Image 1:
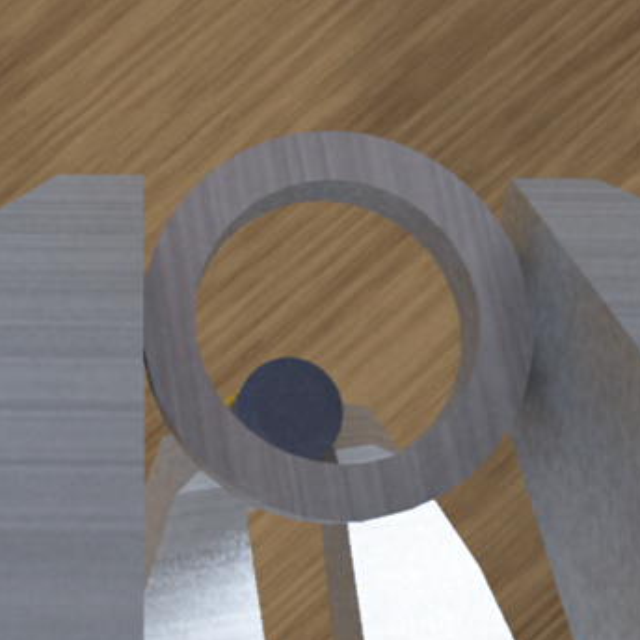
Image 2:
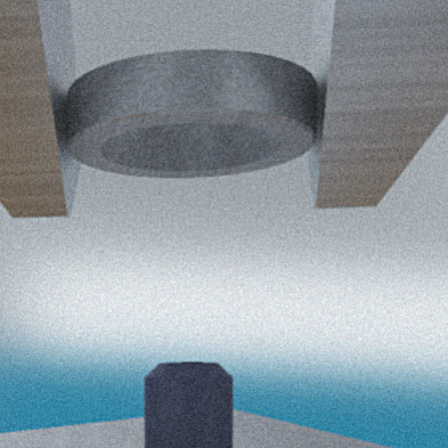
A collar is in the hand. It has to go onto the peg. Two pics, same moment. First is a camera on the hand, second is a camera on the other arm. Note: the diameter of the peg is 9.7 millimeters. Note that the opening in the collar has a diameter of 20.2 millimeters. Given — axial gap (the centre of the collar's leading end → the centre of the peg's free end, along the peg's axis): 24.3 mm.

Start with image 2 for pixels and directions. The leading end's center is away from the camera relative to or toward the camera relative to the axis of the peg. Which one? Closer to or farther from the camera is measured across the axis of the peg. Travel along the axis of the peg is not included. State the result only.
away

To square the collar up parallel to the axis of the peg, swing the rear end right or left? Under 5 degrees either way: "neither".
neither

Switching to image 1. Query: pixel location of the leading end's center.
[326, 331]

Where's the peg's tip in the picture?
[291, 408]

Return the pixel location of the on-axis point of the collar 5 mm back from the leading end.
[335, 320]

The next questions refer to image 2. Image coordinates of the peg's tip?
[188, 363]

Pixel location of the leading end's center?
[189, 149]

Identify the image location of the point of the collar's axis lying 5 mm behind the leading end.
[189, 104]

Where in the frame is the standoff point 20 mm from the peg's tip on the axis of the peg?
[188, 181]

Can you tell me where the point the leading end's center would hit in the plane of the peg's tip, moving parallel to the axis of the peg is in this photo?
[189, 364]

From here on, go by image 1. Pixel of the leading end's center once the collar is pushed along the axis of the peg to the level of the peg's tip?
[291, 375]
